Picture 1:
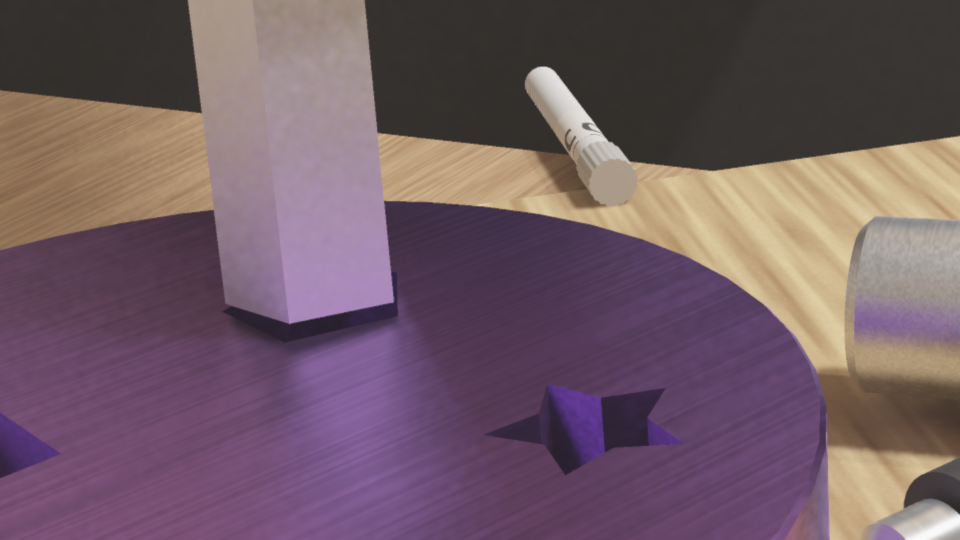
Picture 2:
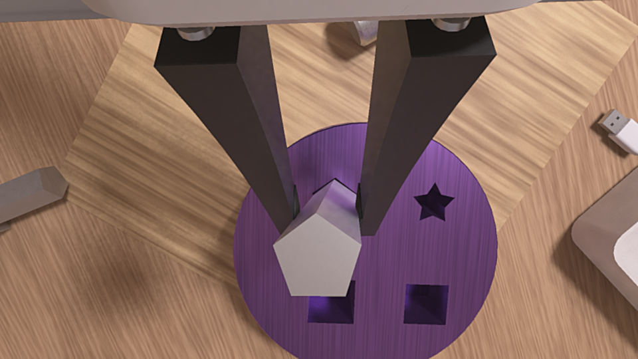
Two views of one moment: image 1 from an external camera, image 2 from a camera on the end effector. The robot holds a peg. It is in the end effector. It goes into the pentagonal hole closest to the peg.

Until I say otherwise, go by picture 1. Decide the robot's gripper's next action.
Swing the peg's rear end 6° toward the viewer, pivoting on its tip. Twist it 3° clockwise, as seen from its rear end. Then slide it straight in.
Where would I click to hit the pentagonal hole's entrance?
[318, 301]
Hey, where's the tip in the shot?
[317, 294]
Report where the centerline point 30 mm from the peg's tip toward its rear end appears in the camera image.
[293, 78]
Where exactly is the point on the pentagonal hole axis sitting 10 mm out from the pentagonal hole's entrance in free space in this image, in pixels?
[309, 233]
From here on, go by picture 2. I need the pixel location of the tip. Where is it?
[334, 201]
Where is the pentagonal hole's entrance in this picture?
[334, 200]
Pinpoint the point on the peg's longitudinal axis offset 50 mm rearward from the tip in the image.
[329, 218]
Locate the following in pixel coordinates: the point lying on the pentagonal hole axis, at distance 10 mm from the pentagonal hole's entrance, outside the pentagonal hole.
[335, 204]
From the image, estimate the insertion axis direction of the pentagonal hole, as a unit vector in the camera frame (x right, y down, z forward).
[0.02, -0.15, 0.99]
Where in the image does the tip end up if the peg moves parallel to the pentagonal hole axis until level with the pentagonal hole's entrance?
[334, 201]
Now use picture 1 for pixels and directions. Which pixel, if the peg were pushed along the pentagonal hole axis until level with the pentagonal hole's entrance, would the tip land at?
[318, 302]
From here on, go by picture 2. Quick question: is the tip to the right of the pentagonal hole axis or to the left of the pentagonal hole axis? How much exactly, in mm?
Right, 0.1 mm
